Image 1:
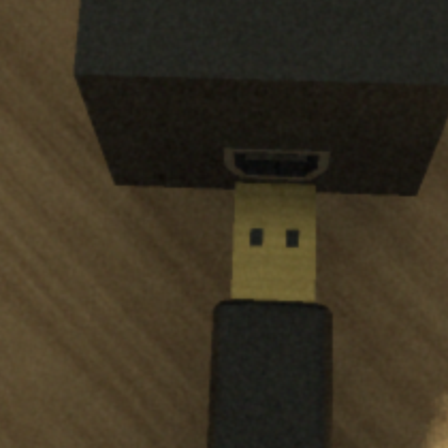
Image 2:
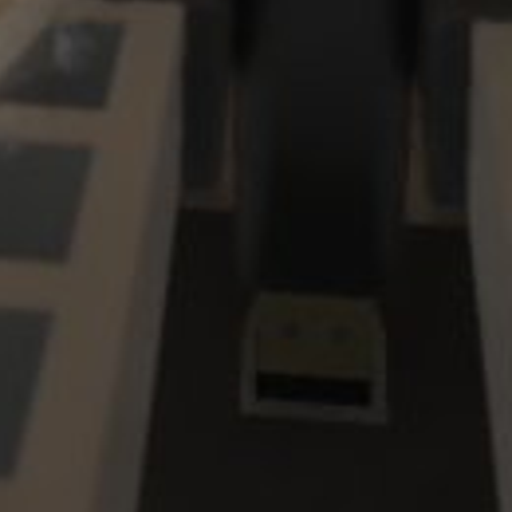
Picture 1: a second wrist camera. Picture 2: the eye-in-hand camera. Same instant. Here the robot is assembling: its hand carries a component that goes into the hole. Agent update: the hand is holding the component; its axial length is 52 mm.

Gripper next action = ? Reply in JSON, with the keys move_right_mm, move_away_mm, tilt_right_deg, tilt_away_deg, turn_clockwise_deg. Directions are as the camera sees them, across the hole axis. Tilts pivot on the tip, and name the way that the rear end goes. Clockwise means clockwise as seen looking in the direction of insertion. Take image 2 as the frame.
{"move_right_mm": 0.0, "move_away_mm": 0.0, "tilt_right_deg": 0, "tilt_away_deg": 0, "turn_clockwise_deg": 0}
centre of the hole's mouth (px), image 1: x=276, y=164
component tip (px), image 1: x=275, y=192
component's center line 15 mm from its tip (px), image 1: x=271, y=341
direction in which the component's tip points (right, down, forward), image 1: [0.06, -0.91, 0.41]
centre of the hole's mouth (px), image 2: x=314, y=345
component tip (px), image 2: x=315, y=323
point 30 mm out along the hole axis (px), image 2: x=322, y=93
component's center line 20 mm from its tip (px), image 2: x=320, y=158
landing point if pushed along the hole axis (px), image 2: x=314, y=345
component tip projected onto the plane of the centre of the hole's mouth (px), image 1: x=275, y=164

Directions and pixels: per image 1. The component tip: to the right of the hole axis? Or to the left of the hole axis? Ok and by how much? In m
0.000 m
